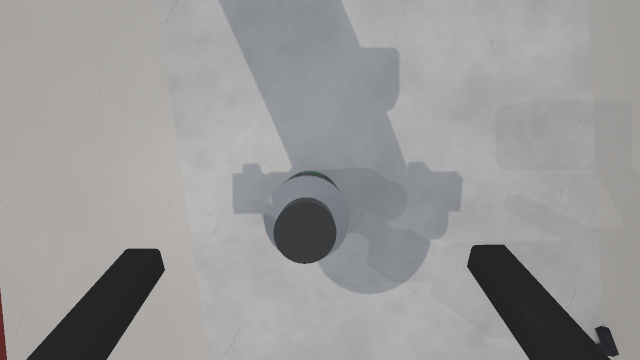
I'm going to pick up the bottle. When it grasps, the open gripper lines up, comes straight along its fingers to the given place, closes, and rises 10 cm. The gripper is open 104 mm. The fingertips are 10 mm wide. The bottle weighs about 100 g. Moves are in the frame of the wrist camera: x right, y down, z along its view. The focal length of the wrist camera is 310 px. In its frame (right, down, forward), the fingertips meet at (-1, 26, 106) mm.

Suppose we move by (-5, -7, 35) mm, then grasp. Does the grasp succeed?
Yes.

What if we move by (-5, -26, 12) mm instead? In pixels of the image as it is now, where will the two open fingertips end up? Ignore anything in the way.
(165, 182) and (439, 180)

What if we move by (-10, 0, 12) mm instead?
(154, 250) and (426, 247)
